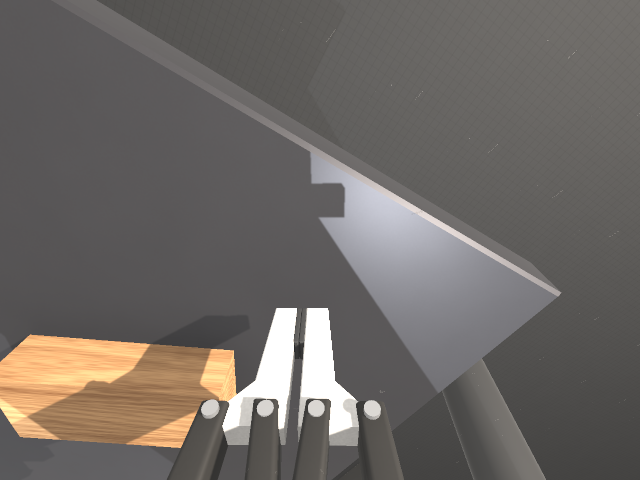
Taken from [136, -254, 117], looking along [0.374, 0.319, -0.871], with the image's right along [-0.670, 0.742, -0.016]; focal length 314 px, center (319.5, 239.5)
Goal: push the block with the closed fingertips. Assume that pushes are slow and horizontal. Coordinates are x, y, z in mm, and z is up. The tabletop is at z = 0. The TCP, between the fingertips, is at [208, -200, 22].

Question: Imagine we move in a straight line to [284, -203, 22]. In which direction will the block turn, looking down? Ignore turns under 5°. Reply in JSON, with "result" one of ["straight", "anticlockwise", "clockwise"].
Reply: {"result": "clockwise"}

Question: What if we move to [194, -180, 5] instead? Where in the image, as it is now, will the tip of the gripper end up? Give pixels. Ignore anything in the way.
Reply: [358, 296]

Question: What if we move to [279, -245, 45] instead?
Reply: [86, 402]

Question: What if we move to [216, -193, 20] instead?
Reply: [302, 330]

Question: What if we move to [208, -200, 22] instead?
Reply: [303, 317]

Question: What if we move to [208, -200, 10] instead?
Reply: [304, 296]
